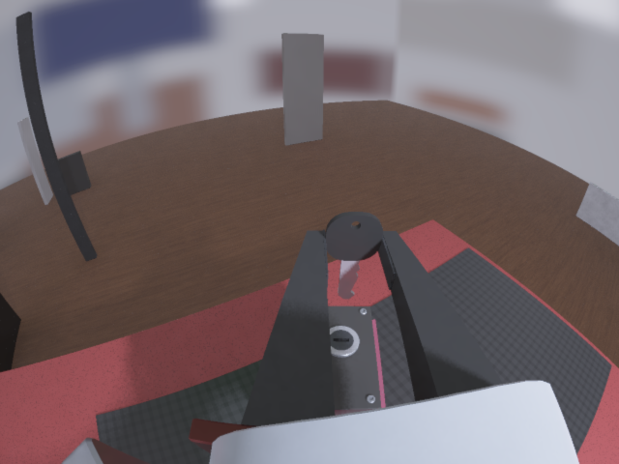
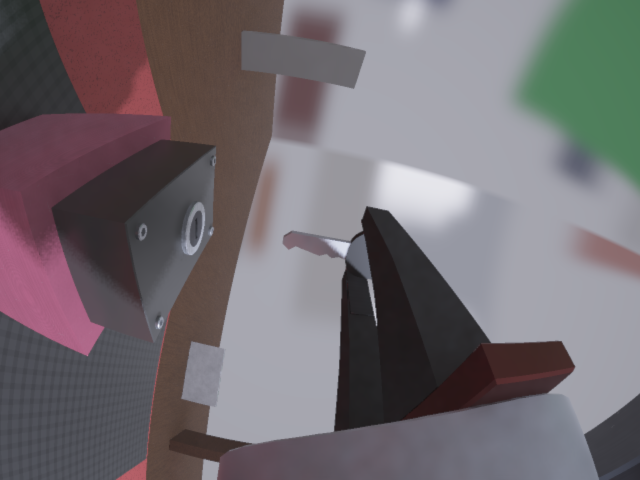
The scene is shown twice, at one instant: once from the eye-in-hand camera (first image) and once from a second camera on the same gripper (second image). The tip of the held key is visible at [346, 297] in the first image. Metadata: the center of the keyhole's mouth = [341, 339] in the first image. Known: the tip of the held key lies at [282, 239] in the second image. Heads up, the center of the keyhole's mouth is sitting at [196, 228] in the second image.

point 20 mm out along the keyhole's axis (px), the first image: [344, 320]
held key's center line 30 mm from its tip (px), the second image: [355, 252]
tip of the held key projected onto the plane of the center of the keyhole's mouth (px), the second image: [198, 224]
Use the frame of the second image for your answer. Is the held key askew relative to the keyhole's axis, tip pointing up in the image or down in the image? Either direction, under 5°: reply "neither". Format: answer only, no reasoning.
neither
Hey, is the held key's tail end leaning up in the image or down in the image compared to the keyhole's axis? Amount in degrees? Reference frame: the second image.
0°
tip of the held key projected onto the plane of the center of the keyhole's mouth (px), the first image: [340, 335]
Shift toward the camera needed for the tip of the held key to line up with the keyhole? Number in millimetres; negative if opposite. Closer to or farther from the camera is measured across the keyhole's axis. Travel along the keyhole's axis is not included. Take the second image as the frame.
2.4
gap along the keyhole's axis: 35.6 mm
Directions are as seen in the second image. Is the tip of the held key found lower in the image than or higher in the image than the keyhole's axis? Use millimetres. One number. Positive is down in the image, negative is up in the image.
-1.9
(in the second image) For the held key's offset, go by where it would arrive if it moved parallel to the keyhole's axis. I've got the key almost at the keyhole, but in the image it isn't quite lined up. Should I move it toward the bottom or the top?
bottom
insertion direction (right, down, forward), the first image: [0.00, 0.81, 0.59]
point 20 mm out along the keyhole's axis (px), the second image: [243, 237]
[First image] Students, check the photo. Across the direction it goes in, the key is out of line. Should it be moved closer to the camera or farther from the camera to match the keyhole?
Closer
